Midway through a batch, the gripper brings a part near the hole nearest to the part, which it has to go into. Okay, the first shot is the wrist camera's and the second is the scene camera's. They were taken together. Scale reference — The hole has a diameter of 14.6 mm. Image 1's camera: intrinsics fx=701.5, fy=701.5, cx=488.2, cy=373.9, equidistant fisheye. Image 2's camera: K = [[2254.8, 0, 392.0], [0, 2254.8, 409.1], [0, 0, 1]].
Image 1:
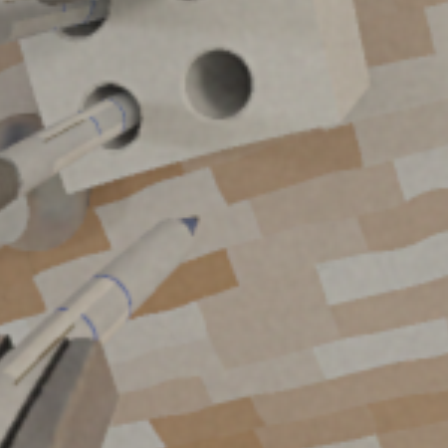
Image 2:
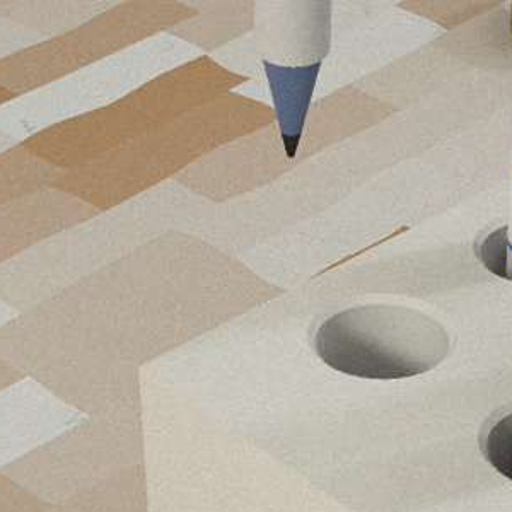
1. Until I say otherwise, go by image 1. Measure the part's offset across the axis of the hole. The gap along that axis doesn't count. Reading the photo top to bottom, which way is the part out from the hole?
Toward the bottom

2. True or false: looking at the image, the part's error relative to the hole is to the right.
False

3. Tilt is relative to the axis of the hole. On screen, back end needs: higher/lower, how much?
Lower, 3.9°

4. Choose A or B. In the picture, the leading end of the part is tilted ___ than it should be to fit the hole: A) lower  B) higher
A
